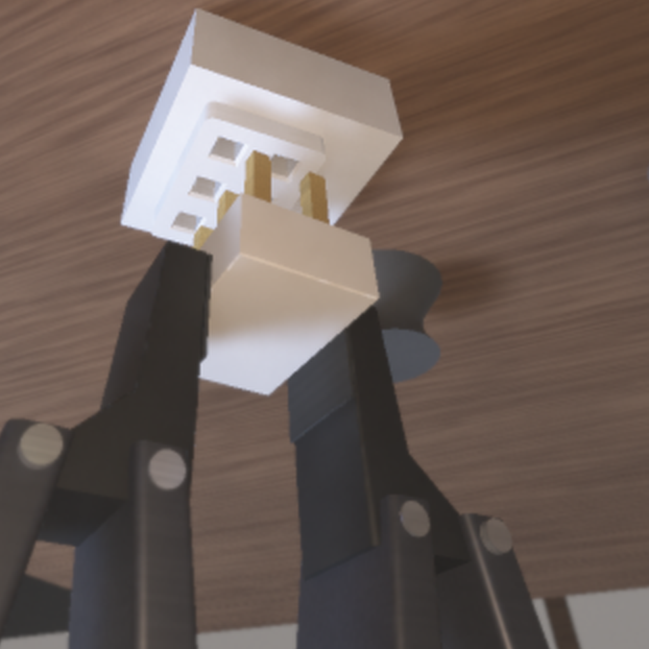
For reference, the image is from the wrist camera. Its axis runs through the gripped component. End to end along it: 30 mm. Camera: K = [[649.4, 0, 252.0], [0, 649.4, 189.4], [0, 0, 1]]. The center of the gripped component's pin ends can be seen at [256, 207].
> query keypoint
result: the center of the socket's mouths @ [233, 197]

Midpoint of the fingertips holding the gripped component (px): [252, 305]
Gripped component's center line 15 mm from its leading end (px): [256, 265]
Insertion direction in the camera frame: [0.00, -0.72, 0.69]
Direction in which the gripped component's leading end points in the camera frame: [0.00, -0.71, 0.70]
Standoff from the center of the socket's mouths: 6.2 mm
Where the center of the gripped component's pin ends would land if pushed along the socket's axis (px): [256, 185]
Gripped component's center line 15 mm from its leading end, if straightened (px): [256, 266]

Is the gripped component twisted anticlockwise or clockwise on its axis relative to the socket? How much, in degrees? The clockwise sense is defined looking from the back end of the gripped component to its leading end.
Clockwise, 4.2 deg

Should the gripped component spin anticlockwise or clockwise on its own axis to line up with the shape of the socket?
Anticlockwise

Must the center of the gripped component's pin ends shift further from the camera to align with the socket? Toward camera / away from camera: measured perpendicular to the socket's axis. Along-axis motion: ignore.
Yes

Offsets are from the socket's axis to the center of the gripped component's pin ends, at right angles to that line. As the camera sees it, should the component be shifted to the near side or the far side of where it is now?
the far side

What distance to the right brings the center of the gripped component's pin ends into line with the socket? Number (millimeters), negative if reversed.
-4.9

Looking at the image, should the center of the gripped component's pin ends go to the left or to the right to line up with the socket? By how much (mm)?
Left, 4.9 mm

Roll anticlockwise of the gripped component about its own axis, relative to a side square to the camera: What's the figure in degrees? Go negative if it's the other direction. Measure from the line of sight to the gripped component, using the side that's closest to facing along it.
-27.8
